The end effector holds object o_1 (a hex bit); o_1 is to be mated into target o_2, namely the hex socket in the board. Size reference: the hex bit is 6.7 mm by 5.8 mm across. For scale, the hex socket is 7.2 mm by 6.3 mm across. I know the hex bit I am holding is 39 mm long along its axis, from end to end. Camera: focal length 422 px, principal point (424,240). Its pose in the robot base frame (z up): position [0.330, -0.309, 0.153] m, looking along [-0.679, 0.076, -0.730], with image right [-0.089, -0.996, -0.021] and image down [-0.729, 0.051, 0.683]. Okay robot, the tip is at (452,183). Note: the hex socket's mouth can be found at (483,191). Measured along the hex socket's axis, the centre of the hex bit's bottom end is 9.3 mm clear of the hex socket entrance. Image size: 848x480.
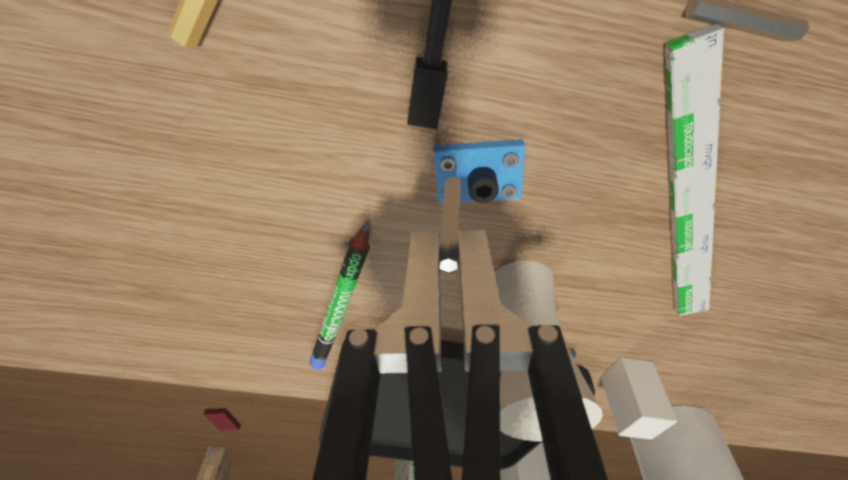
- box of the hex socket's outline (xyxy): [476, 184, 491, 198]
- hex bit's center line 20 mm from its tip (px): (450,221)
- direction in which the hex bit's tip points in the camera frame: [0.08, -0.74, 0.67]
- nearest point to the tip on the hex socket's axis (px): (485,206)
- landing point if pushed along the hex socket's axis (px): (452,169)
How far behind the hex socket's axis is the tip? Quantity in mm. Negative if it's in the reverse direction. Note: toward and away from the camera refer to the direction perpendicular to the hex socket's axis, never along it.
-12.4
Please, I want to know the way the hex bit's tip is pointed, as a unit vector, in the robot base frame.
[0.07, -0.06, -1.00]
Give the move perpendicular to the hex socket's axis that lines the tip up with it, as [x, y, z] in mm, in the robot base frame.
[-11.7, -12.4, 0.0]
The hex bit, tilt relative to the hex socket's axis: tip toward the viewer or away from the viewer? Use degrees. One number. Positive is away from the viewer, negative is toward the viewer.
-3.9
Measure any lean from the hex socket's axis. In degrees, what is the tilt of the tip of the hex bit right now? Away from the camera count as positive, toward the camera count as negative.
-3.9°
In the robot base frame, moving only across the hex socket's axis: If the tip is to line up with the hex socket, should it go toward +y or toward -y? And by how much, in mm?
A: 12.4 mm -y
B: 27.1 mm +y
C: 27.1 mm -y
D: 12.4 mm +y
A
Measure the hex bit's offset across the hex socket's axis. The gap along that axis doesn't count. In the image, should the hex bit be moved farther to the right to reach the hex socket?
Yes
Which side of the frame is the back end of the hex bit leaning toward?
Left
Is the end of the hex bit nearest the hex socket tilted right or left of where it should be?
right
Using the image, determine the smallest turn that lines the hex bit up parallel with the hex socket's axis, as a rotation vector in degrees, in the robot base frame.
[4, 4, 0]
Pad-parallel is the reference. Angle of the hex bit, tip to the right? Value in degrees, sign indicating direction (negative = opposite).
3.7
